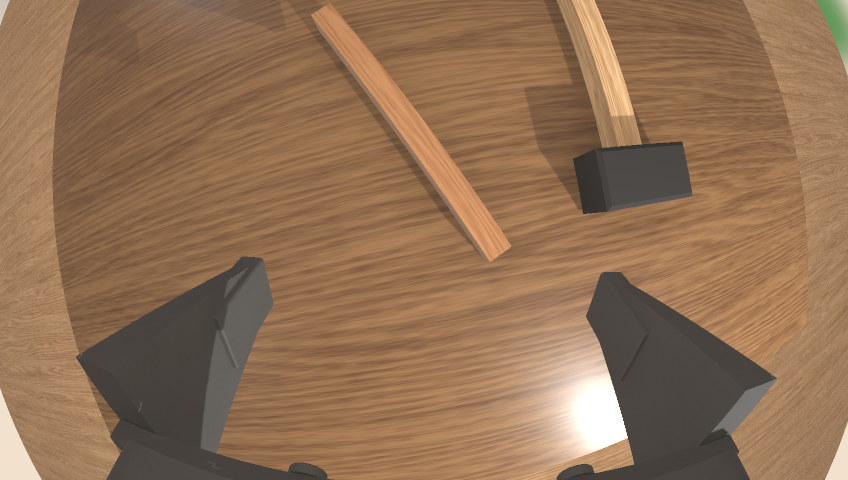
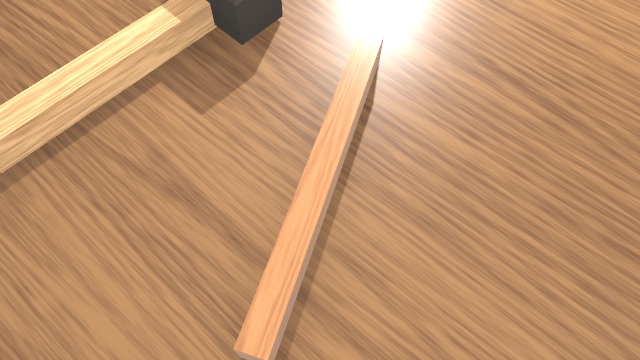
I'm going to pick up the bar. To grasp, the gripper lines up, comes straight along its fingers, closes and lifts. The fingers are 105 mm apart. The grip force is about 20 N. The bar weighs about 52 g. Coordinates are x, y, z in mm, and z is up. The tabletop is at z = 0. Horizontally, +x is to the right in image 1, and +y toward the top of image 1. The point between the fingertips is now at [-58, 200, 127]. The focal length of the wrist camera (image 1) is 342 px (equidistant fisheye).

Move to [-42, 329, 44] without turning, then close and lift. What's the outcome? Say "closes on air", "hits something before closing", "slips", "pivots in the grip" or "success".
closes on air

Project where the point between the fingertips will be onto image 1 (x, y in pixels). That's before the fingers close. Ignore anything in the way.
[455, 45]
